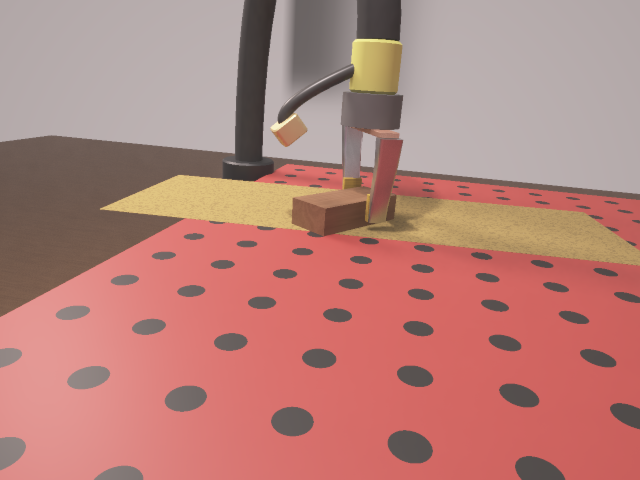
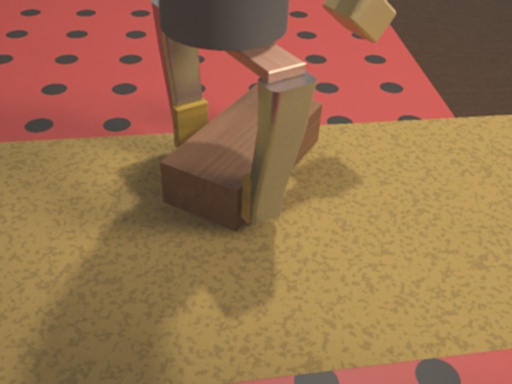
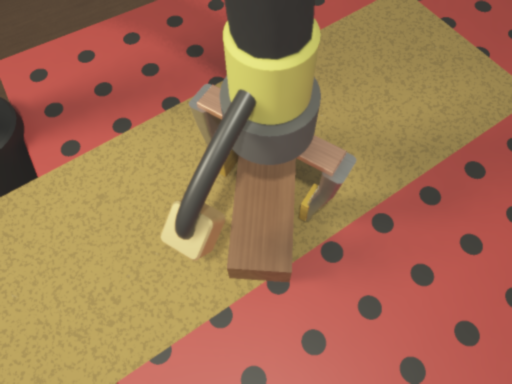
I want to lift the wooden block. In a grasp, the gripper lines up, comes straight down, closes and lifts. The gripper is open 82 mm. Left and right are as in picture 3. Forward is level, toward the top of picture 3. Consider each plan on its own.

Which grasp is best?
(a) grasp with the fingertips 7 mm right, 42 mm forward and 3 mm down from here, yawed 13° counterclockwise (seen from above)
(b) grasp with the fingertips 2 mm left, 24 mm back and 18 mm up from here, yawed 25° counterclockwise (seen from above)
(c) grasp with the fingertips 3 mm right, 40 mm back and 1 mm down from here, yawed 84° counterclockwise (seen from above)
(b)
